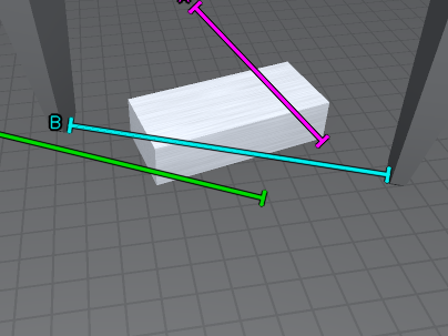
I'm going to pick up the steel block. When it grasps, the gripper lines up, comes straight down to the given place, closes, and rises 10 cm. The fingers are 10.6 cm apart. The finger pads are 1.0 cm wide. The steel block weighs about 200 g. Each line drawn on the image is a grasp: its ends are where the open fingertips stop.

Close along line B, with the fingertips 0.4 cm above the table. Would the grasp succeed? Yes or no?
Yes
